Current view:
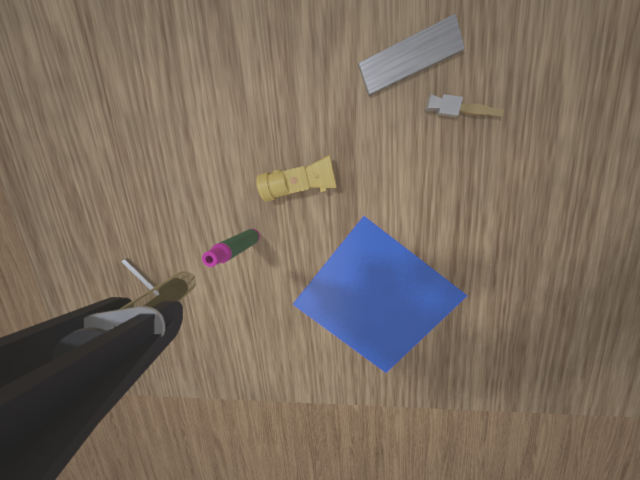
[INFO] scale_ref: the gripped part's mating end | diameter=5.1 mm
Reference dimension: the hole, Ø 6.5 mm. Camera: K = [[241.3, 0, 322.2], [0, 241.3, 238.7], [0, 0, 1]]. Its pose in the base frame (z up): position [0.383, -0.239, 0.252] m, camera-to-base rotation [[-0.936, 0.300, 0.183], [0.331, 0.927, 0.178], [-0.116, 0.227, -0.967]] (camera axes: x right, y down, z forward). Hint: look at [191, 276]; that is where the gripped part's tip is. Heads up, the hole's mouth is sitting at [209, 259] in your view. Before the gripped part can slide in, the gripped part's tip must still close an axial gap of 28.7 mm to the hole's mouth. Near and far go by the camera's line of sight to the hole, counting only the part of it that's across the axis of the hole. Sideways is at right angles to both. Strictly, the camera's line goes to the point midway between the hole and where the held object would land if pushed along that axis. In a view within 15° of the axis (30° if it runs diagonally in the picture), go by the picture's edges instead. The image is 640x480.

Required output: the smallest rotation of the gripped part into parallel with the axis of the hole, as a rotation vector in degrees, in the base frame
[-1, 20, 0]

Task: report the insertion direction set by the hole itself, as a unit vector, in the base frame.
[0.00, 0.00, -1.00]

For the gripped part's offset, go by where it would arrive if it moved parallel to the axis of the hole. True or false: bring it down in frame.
False

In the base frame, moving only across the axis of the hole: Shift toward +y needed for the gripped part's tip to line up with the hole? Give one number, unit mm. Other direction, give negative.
-3.6

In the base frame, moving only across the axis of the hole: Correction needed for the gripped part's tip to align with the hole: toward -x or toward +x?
+x

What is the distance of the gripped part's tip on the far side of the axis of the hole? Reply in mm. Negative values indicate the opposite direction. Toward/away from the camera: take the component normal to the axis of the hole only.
-3.3

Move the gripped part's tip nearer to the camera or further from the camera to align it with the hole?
further

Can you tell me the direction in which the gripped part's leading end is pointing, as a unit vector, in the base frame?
[0.34, 0.01, -0.94]

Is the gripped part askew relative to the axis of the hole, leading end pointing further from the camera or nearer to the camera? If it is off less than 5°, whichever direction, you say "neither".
further
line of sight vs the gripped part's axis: 21°
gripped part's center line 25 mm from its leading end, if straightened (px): [162, 293]
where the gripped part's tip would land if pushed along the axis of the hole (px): [215, 262]
